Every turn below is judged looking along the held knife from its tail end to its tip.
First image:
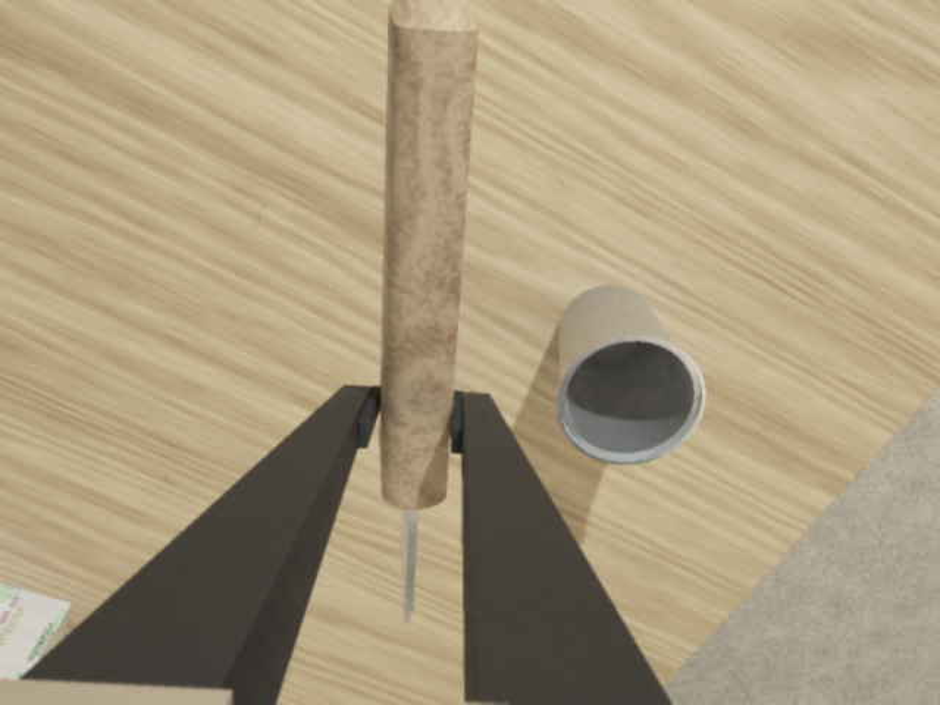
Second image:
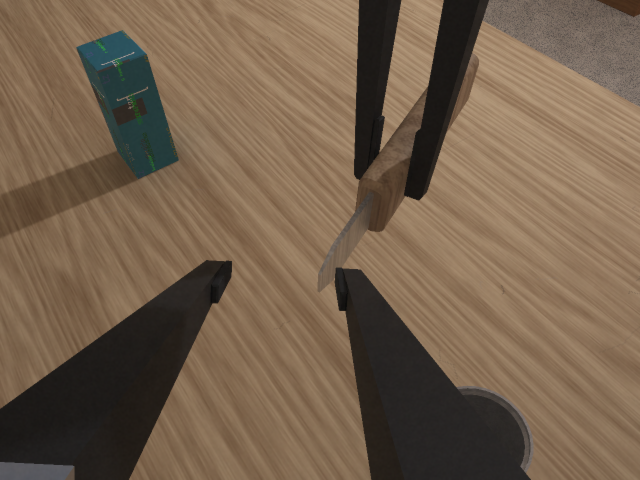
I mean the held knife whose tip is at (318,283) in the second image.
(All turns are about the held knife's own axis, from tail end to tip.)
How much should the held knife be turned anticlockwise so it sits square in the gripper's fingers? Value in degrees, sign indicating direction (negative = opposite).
-7
